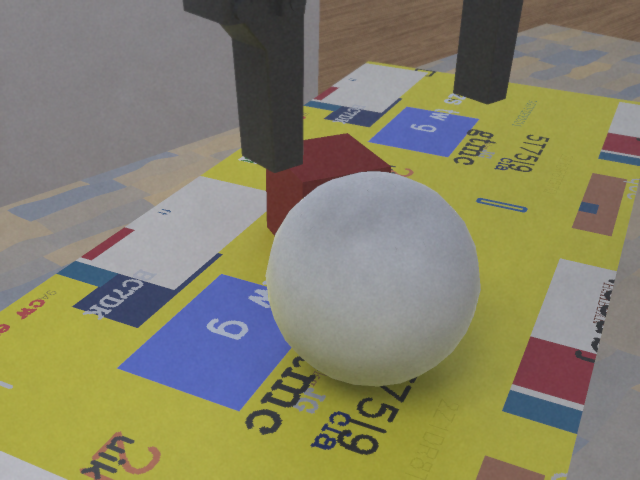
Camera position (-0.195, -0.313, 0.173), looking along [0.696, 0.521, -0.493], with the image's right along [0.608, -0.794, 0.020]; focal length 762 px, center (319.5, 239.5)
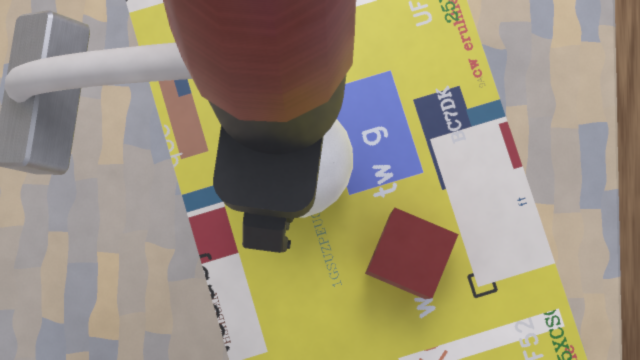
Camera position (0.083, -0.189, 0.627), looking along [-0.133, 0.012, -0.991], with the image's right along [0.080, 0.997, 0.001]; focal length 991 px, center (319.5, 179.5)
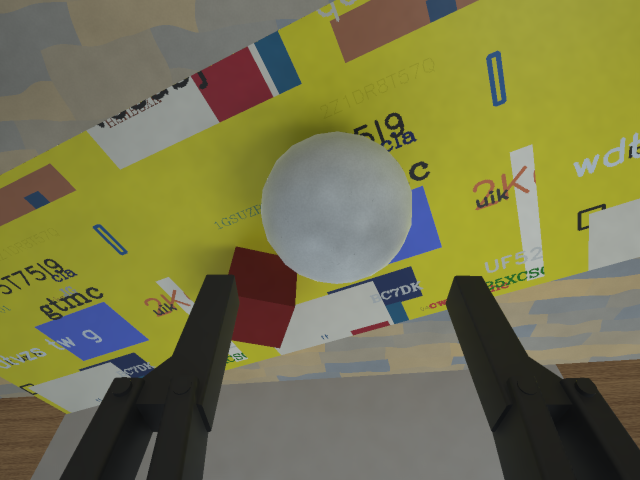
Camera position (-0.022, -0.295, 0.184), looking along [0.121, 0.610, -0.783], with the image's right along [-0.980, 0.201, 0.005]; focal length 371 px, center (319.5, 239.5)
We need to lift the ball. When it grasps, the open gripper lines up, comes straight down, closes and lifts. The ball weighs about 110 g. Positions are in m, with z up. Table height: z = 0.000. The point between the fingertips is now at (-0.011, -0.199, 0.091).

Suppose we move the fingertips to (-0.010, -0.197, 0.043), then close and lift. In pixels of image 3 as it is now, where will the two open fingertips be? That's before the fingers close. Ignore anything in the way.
(255, 218) and (418, 219)

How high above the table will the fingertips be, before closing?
0.043 m

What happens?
It's held firmly, and lifts cleanly.

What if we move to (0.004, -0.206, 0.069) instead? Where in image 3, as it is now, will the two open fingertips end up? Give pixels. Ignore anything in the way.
(203, 242) and (395, 243)

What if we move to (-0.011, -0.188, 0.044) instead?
(261, 233) and (421, 234)

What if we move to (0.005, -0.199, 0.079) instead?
(203, 272) and (399, 273)

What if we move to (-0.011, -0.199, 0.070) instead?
(246, 251) and (434, 252)
